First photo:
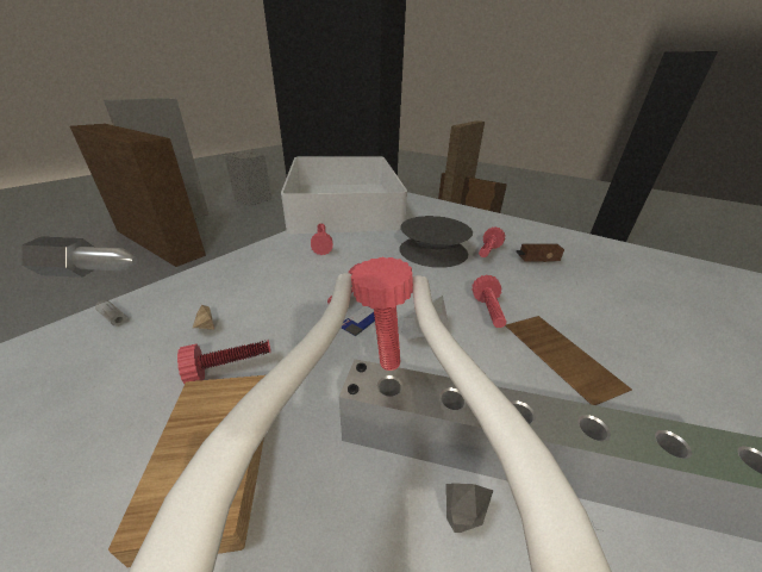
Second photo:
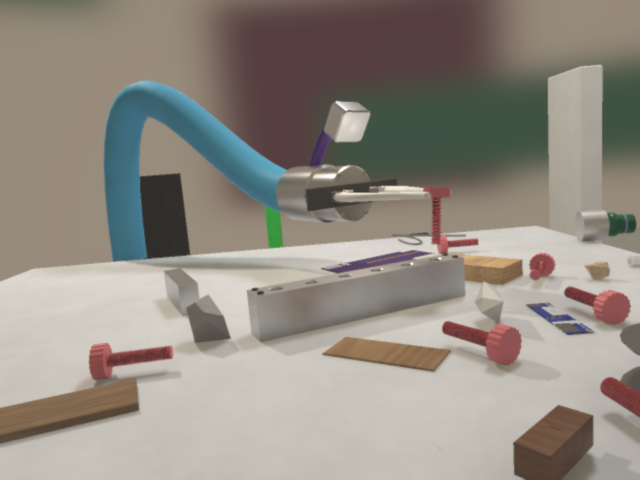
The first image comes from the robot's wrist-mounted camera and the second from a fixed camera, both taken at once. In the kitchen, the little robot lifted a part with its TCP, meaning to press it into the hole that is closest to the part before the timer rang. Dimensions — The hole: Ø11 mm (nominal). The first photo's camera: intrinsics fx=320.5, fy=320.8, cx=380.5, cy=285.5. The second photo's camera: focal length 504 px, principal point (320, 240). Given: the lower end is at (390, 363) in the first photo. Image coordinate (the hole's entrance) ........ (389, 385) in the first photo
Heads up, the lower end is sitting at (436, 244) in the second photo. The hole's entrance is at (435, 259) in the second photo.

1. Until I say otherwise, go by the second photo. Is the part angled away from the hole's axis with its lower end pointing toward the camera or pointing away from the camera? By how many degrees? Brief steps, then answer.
If it were straight, the part would be seen about 80° from end-on
It's seen about 85° from end-on
Its top leans 85 - 80 = 5° away from the camera, so its lower end points toward the camera
=> toward, 5°

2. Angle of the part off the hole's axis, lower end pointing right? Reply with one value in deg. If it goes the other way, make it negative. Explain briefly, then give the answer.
Lower end at (436, 244)
50 mm back along its center line: (436, 189)
If it were straight, that would be at (433, 189)
The difference has a component of 3.1 px right
At about 1.14 px/mm, that's 3.1 / 1.14 = 2.7 mm
Its top leans asin(2.7 / 50) = 3° that way, so its lower end points left
=> -3

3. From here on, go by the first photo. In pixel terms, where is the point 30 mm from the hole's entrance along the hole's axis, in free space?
(392, 340)

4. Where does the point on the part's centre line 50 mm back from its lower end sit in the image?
(381, 274)

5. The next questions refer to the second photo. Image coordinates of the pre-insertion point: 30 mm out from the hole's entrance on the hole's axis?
(433, 226)

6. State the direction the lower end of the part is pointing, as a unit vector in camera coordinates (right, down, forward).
[0.01, 1.00, 0.07]

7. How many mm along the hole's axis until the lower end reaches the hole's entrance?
14.0 mm

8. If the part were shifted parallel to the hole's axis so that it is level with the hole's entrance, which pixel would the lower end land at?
(436, 259)

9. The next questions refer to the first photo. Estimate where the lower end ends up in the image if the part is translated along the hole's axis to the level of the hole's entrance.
(389, 382)
